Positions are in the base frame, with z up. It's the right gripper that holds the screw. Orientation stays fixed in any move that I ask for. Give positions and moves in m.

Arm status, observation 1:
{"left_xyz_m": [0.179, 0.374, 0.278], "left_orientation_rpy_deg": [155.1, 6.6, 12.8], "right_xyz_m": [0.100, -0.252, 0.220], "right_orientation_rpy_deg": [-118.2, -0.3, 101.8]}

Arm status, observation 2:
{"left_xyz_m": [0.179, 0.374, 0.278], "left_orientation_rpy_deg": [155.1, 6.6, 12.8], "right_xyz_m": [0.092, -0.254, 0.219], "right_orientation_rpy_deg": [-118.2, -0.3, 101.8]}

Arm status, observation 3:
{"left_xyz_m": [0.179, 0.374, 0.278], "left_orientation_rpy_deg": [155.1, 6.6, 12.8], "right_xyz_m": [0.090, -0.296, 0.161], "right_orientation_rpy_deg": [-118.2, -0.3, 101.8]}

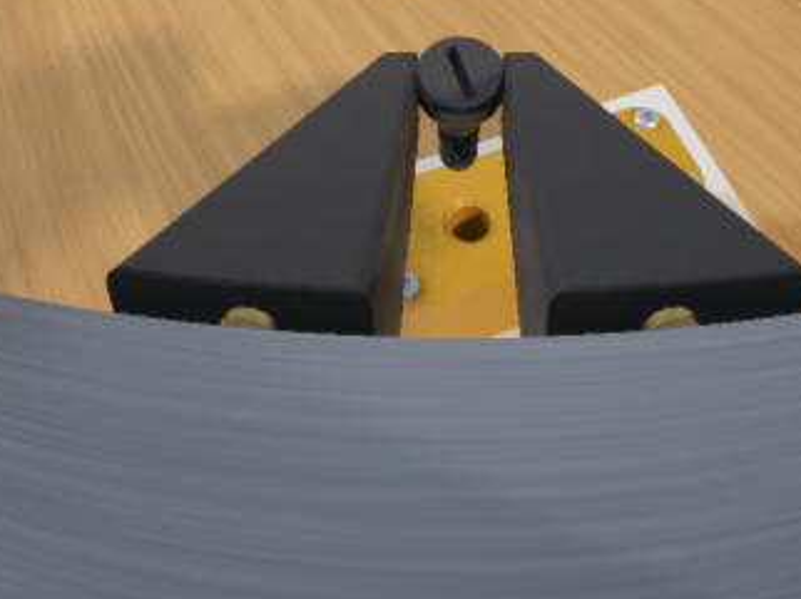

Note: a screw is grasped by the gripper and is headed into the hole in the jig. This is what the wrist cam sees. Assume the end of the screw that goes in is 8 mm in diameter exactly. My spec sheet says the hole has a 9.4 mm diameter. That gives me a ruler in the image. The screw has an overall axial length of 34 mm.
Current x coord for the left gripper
0.179
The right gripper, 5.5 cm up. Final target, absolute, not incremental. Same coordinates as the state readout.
[0.090, -0.296, 0.216]
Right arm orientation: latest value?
[-118.2, -0.3, 101.8]
